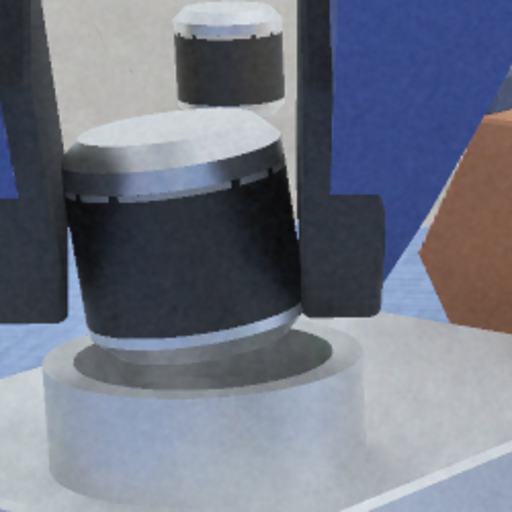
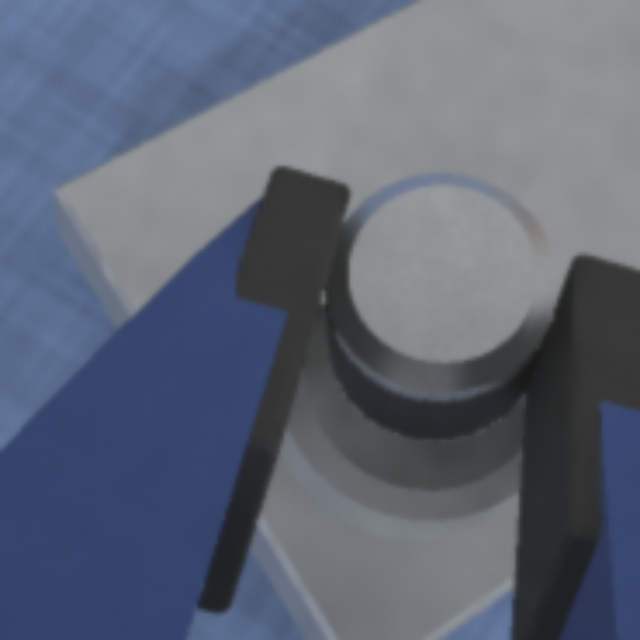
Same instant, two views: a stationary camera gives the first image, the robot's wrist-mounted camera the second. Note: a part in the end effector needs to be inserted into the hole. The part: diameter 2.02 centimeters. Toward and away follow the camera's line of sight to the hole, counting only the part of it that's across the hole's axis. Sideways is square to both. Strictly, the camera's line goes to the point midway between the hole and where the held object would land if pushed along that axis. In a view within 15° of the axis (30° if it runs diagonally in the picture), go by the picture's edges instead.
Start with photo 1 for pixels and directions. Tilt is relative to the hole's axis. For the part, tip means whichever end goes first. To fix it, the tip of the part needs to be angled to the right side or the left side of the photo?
It needs to be angled to the left side.
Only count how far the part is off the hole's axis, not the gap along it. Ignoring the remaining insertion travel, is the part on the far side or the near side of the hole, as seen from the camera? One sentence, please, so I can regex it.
It is on the far side.
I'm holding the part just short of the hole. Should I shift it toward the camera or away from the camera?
I should shift it toward the camera.
